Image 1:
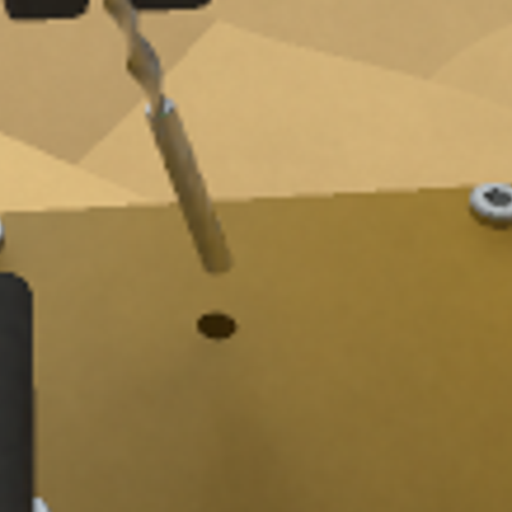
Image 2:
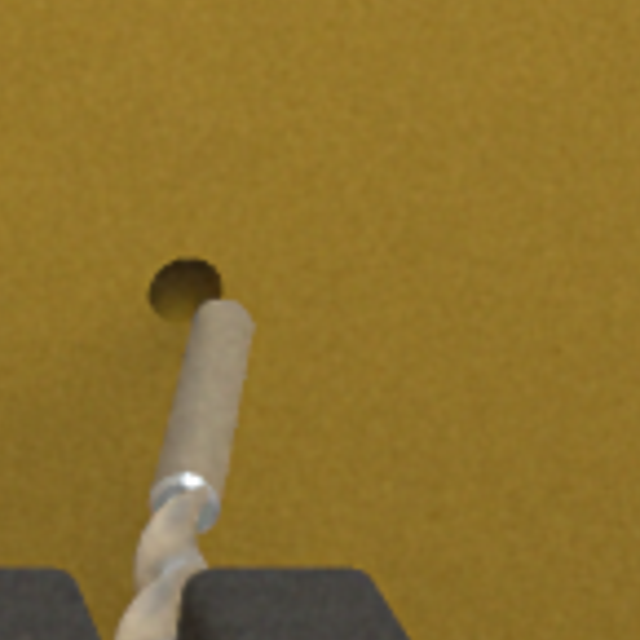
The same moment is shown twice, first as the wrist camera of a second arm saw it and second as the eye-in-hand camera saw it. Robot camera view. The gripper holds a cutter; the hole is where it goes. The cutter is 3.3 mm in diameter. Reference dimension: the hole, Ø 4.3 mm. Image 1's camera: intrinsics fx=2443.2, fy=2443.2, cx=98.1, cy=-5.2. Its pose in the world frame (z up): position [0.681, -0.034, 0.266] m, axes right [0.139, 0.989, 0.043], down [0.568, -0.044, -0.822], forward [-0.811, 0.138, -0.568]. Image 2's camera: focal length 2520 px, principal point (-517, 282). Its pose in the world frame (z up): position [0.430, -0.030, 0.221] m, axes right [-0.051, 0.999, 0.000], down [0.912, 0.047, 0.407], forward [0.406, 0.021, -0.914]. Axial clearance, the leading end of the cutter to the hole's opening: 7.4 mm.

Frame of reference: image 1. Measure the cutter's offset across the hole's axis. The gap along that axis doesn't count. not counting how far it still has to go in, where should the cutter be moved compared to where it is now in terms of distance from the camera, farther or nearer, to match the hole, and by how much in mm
nearer, 1.3 mm
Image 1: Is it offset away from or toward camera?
Away
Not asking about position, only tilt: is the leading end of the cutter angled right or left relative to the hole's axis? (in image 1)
right
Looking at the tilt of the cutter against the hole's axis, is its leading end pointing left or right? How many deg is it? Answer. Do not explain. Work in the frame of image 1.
right, 19°
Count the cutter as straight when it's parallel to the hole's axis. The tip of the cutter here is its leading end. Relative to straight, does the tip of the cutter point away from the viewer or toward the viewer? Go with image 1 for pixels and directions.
away
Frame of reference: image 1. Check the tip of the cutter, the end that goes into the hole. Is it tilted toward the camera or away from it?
Away from it
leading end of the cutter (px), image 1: (219, 265)
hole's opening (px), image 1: (216, 326)
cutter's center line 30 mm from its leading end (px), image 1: (139, 56)
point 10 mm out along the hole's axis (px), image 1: (223, 255)
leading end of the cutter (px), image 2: (222, 324)
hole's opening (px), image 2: (185, 291)
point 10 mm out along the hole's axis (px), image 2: (231, 365)
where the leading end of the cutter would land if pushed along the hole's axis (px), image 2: (188, 270)
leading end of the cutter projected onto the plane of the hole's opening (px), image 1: (214, 317)
